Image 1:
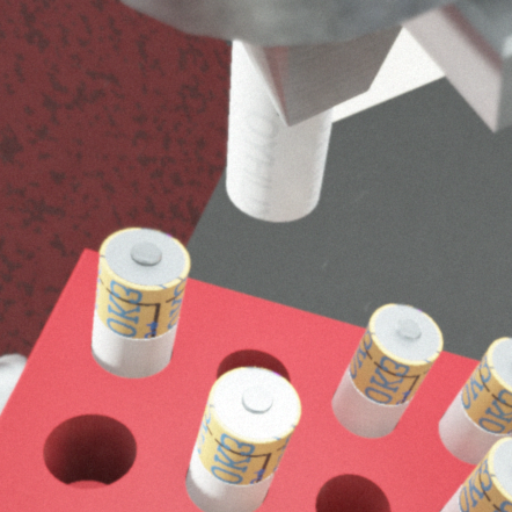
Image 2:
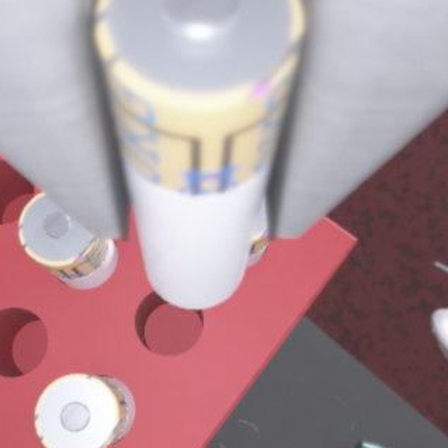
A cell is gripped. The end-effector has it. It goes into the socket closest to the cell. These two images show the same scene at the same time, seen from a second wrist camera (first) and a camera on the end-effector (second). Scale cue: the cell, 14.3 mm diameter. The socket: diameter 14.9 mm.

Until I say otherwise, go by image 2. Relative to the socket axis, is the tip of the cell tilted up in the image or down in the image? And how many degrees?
down, 8°

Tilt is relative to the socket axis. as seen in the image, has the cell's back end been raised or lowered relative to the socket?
it's been raised.

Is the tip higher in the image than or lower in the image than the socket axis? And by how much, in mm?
higher, 3.8 mm

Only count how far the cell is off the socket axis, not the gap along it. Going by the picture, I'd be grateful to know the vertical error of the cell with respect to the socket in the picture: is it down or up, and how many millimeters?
Up, 3.8 mm
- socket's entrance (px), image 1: x=254, y=378
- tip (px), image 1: x=273, y=190
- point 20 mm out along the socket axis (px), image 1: x=275, y=315
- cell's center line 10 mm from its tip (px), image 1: x=278, y=141
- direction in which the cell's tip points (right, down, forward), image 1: [-0.25, 0.58, 0.77]
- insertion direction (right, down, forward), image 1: [-0.37, 0.61, 0.70]
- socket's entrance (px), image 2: x=169, y=321
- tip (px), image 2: x=195, y=262
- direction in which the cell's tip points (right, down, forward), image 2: [-0.02, 0.31, 0.95]
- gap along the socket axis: 45.8 mm
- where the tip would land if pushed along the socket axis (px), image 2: x=196, y=304
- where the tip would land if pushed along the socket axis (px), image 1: x=224, y=360
